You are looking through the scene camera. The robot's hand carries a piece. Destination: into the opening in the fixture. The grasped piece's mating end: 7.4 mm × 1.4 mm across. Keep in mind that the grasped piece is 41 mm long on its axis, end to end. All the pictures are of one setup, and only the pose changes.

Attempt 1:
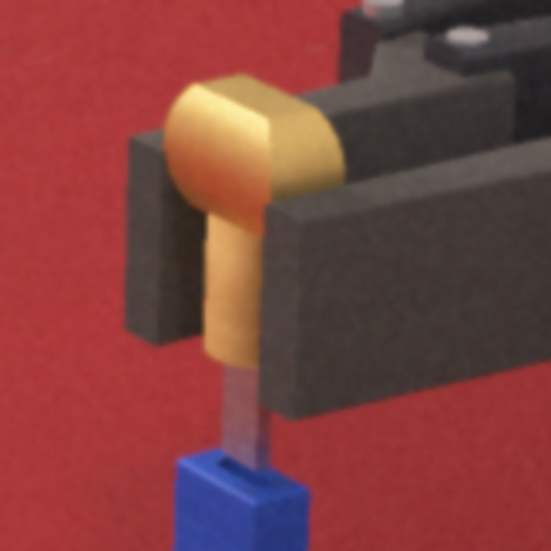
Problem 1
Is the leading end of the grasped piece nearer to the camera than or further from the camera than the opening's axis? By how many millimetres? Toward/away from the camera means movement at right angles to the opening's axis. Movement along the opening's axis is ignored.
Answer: 0.0 mm
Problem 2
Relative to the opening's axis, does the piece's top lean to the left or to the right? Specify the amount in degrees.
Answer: 0 degrees
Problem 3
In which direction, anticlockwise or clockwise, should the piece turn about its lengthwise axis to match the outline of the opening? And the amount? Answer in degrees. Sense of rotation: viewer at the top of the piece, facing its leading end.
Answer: 0 degrees
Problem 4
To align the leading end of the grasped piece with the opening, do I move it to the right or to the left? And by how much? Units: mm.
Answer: 0.0 mm
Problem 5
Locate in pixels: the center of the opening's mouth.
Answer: [243, 472]

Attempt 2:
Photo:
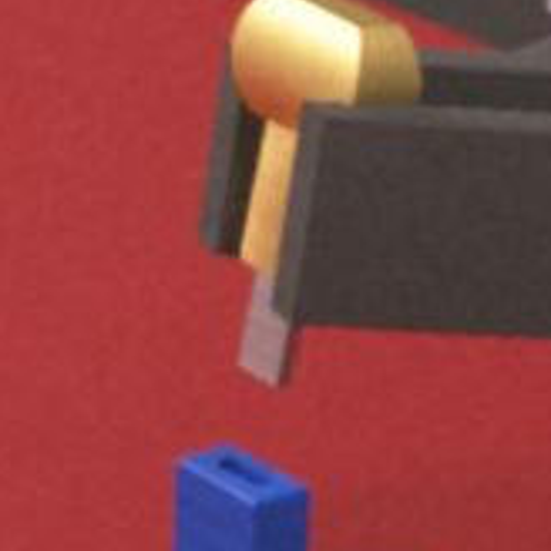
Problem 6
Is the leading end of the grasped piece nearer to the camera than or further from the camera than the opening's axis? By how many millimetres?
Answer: 2.0 mm nearer
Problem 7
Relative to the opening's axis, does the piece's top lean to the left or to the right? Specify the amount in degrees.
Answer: 9 degrees right
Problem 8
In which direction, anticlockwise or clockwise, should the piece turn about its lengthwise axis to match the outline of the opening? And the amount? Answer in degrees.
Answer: 5 degrees clockwise
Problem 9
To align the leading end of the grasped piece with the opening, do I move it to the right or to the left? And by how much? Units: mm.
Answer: 1.6 mm left
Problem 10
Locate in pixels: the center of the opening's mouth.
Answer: [243, 472]

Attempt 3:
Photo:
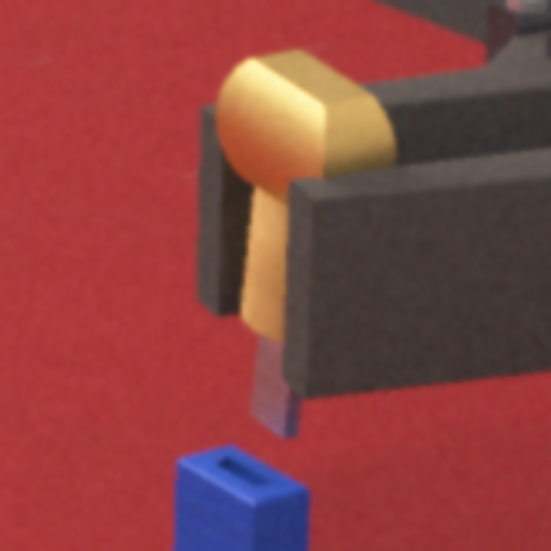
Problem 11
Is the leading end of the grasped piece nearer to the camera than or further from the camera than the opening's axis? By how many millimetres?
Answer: 4.2 mm further
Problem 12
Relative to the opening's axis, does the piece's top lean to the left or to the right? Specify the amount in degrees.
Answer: 4 degrees right
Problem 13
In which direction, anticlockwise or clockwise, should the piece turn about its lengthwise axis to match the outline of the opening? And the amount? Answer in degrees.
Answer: 1 degree anticlockwise
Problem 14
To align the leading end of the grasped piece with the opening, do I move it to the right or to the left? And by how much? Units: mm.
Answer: 2.9 mm left
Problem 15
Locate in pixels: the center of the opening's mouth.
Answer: [243, 472]

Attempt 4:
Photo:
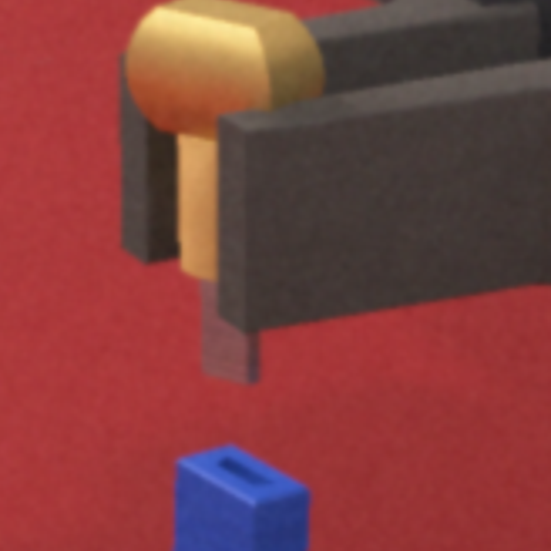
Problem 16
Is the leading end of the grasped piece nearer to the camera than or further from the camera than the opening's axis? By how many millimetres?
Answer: 3.7 mm further
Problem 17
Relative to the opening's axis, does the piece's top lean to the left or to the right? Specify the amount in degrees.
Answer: 2 degrees left
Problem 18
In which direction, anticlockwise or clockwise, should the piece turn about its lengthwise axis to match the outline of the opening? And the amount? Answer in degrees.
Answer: 17 degrees clockwise
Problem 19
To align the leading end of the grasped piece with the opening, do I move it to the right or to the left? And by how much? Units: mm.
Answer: 1.8 mm right
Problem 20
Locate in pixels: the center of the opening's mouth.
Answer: [243, 472]

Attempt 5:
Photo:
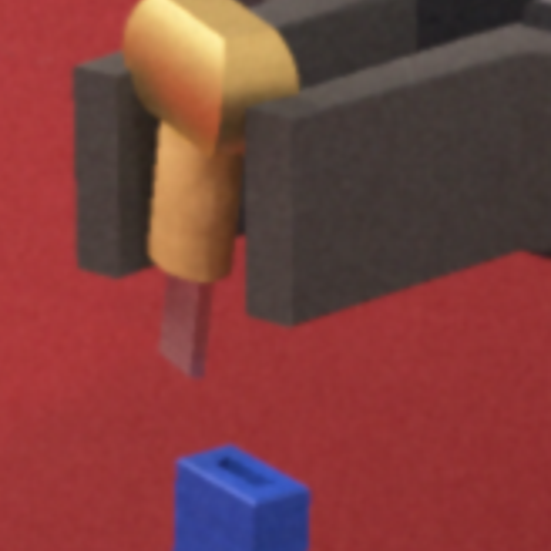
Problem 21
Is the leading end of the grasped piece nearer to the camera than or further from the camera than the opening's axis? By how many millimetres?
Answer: 0.8 mm further
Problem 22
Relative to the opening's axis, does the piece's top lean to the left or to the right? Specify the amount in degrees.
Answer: 4 degrees right
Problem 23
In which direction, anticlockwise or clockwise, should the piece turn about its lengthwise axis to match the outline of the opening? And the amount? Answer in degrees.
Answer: 4 degrees anticlockwise
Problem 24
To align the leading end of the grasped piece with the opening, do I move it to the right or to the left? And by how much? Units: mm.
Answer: 7.0 mm right
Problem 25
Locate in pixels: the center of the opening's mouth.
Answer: [243, 472]

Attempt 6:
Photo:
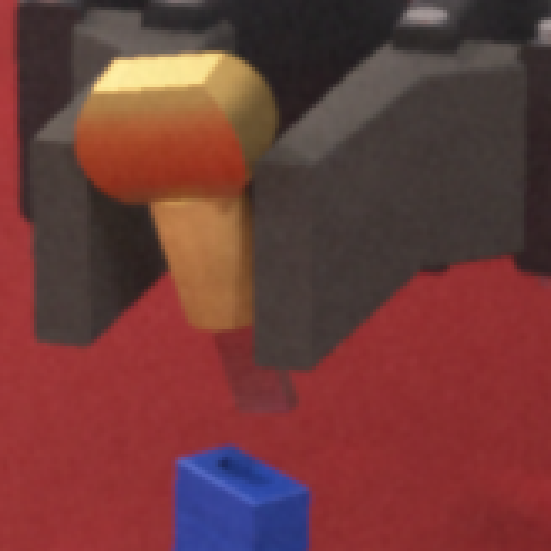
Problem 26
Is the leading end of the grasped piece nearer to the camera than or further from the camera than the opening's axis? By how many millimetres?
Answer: 2.3 mm nearer
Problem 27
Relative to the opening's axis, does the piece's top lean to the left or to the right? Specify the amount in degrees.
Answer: 17 degrees left
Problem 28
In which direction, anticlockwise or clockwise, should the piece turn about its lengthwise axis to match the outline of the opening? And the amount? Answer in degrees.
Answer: 30 degrees clockwise
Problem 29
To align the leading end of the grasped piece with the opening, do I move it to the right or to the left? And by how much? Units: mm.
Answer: 2.3 mm left
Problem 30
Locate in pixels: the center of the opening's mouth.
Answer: [243, 472]

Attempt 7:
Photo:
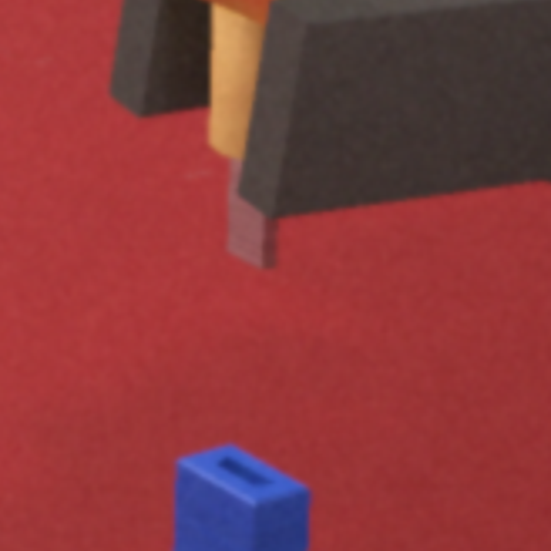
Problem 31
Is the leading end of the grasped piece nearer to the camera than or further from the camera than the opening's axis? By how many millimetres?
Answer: 0.0 mm
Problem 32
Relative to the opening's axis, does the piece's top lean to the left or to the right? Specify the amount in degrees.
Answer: 0 degrees
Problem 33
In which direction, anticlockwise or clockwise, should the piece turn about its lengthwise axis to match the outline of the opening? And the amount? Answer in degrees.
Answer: 0 degrees
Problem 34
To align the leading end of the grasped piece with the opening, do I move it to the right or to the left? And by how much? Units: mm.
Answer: 0.0 mm
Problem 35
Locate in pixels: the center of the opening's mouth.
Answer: [243, 472]

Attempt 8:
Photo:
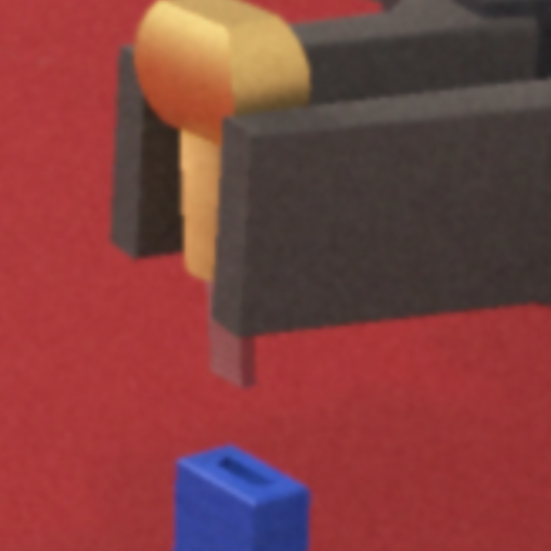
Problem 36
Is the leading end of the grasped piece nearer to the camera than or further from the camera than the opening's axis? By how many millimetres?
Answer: 1.3 mm further
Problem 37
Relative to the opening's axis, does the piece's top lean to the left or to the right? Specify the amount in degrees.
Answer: 3 degrees left
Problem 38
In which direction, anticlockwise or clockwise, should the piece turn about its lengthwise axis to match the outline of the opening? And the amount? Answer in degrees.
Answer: 3 degrees anticlockwise
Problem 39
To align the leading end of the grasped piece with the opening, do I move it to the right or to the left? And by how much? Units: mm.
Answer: 1.5 mm right
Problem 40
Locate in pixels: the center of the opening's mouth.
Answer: [243, 472]
